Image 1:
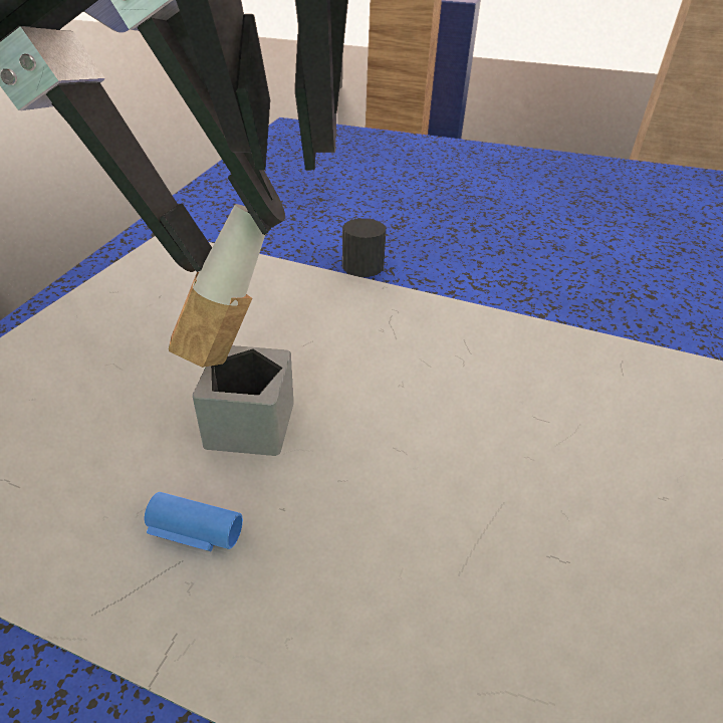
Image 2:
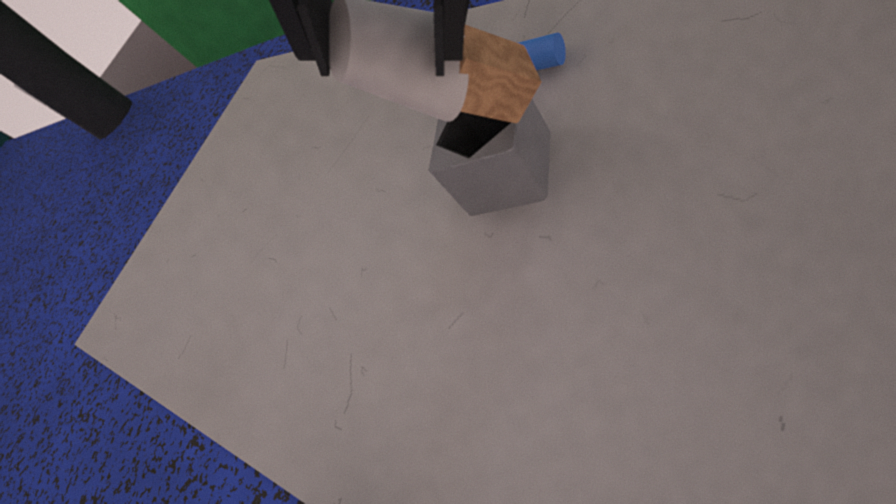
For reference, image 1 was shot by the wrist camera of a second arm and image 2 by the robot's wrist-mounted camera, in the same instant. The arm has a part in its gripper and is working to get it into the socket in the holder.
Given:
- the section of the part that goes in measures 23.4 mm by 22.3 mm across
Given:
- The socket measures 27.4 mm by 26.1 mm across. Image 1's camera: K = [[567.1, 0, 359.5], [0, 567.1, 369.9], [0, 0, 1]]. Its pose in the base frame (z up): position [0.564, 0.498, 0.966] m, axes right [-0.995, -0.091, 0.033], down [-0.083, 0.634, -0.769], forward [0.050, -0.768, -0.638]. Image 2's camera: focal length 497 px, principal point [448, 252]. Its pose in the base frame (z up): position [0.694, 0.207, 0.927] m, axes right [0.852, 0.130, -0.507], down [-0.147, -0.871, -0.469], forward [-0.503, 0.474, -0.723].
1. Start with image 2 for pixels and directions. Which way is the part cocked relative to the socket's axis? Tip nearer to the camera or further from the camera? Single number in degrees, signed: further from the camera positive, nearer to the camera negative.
+12

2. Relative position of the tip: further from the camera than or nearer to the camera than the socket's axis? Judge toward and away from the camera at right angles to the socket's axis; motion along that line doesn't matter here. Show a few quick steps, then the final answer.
Image 2: tip at [514, 86], socket at [473, 123]
Image 1: tip at [193, 353], socket at [243, 372]
Let g be the gap along the axis, d the offset away from image 2's camera, and s the offset to the right in image 2
s ≈ 17.2 mm
In image 2 it looks 1.4 mm out along the axis: 0.79 g + 0.61 d - 0.04 s = 1.4
In image 1 it looks 9.6 mm out along the axis: 0.77 g - 0.63 d - 0.09 s = 9.6
Solving: g = 8.4 mm, d = -7.4 mm
Final answer: nearer

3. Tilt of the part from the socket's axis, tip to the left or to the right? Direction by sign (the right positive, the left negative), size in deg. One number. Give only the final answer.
+31
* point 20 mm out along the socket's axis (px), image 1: [238, 331]
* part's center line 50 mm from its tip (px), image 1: [243, 235]
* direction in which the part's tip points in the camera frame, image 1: [-0.44, 0.86, 0.25]
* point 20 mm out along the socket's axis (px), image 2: [444, 81]
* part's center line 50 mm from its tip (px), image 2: [373, 47]
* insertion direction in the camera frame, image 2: [0.51, 0.47, 0.72]
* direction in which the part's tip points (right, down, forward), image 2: [0.80, 0.00, 0.60]
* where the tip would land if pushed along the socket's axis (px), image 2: [524, 104]
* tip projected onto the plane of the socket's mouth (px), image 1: [197, 370]

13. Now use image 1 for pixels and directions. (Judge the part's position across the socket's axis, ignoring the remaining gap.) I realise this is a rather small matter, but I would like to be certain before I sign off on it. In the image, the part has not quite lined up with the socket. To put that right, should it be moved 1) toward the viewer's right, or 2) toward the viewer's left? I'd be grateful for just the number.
1

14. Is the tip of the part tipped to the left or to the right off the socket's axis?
left

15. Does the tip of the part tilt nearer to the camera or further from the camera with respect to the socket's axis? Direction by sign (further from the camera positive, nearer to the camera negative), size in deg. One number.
-15

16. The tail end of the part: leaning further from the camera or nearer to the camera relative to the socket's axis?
further
